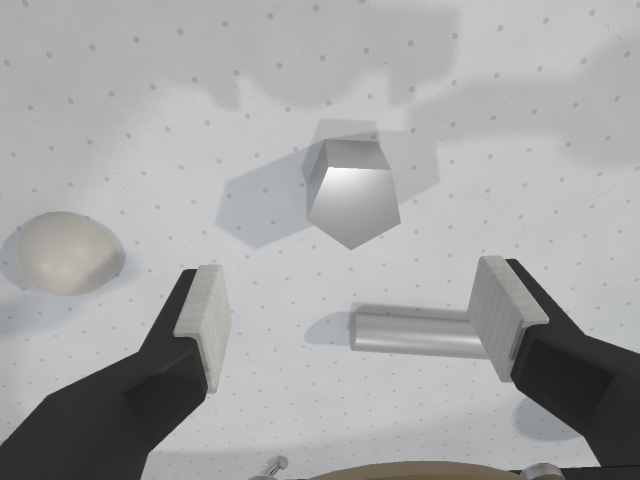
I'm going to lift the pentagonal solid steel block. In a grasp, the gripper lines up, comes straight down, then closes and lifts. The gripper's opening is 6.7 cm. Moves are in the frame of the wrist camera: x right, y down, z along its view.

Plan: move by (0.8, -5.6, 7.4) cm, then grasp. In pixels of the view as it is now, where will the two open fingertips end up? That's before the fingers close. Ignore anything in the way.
(282, 150) and (428, 146)

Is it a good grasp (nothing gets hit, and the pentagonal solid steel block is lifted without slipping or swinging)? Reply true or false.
true
